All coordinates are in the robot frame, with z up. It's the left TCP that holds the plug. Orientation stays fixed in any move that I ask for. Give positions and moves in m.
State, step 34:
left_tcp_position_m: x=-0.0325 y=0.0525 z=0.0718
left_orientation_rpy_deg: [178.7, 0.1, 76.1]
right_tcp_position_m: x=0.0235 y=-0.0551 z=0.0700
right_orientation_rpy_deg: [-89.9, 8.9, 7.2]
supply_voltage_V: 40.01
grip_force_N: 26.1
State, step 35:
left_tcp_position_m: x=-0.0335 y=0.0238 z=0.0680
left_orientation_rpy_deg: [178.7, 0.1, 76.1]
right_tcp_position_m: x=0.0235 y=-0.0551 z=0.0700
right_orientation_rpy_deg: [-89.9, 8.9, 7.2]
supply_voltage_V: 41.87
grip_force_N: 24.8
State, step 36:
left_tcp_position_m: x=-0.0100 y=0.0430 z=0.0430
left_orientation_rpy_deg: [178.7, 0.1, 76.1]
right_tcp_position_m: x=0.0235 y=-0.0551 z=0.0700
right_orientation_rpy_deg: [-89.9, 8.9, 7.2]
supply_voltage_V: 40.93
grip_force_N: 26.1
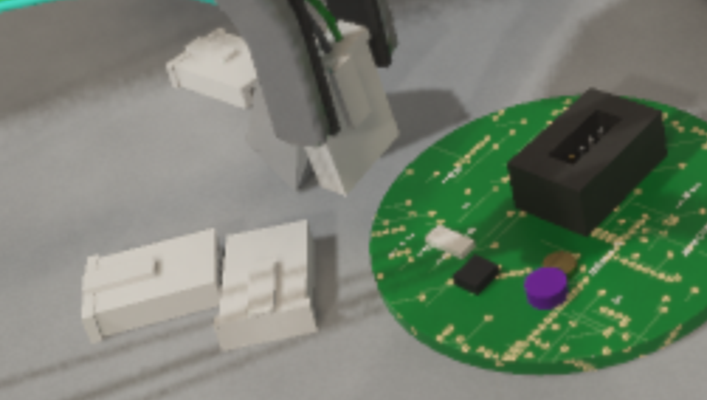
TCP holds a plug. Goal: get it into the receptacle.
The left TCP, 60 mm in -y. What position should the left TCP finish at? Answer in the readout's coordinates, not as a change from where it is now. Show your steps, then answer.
Now at x=-0.0100 y=0.0430 z=0.0430
Move by x=0.0000 y=-0.0600 z=0.0000
x: -0.0100 + 0.0000 = -0.0100
y: 0.0430 - 0.0600 = -0.0170
z: 0.0430 + 0.0000 = 0.0430
So: x=-0.0100 y=-0.0170 z=0.0430
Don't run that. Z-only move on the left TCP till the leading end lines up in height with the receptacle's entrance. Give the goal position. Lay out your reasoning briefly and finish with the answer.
Now at x=-0.0100 y=0.0430 z=0.0430
Move by x=0.0000 y=0.0000 z=-0.0136
x: -0.0100 + 0.0000 = -0.0100
y: 0.0430 + 0.0000 = 0.0430
z: 0.0430 - 0.0136 = 0.0294
So: x=-0.0100 y=0.0430 z=0.0294
